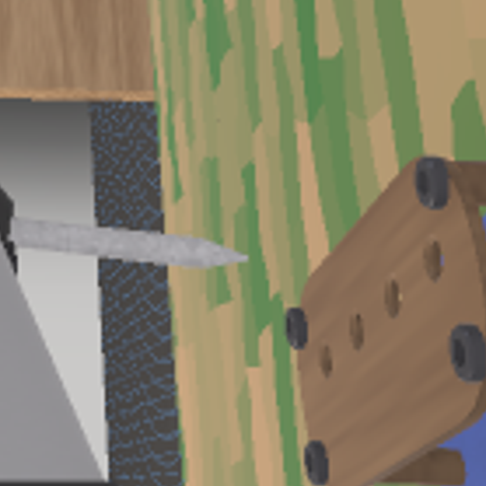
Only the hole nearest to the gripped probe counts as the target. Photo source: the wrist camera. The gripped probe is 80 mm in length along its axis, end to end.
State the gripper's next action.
Tilt the gripped probe's back end 5° toward the bottom of the picture and 9° nearer to the camera, pivoting on its tip. Shift the gripped probe 1 mm toward the top of the picture. Then guide it straight in.
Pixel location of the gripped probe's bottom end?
[247, 258]
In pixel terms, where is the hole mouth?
[432, 258]
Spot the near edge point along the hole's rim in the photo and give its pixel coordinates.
[439, 258]
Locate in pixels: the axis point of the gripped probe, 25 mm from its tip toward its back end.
[31, 234]
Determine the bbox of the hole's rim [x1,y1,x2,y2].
[425, 239, 440, 276]
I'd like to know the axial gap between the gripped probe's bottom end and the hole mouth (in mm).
21 mm
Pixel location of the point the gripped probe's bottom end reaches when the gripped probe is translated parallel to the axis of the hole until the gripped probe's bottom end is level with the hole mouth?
[434, 262]
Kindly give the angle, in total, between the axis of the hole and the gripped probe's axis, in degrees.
11°
